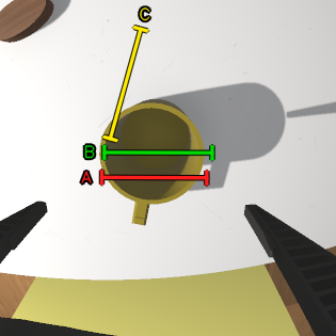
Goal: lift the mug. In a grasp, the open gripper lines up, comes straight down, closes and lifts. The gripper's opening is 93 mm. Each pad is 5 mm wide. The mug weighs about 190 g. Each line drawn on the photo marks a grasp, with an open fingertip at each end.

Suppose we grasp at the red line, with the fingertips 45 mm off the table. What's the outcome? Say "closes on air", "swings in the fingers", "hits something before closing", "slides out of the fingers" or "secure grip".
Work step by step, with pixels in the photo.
Open fingertips: [101, 177] and [206, 177]
Way in: clear.
The fingers overlap it by 35 mm from their tips.
Width at the pads: 47 mm
Once gripped, the pads press on it head-on.
Weight: about 190 g
Center of mass: [152, 149], 23 mm horizontally from the middle of where it's gripped
The pads can hold that.
Answer: secure grip
